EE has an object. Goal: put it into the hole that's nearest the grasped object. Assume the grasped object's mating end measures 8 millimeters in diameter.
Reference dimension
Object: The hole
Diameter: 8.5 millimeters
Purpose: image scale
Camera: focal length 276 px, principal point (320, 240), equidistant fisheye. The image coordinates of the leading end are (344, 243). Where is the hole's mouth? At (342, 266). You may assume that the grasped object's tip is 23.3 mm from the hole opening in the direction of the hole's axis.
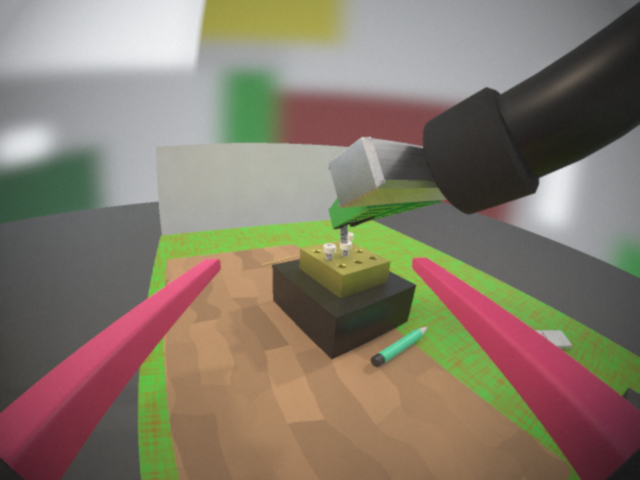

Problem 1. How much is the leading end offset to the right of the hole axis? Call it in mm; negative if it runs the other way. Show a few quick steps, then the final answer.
Leading end at (344, 243), hole at (342, 266)
Gap along the axis ≈ 23.3 mm
Pushed straight in, it lands at (341, 266)
Its miss has a component of 0.2 px to the left
Scale that way ≈ 1.04 px/mm
Offset = 0.2 / 1.04 = 0.2 mm
So: -0.2
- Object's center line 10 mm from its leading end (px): (343, 232)
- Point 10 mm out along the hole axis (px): (343, 256)
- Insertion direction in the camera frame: [-0.06, 0.94, 0.33]
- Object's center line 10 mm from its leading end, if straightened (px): (344, 232)
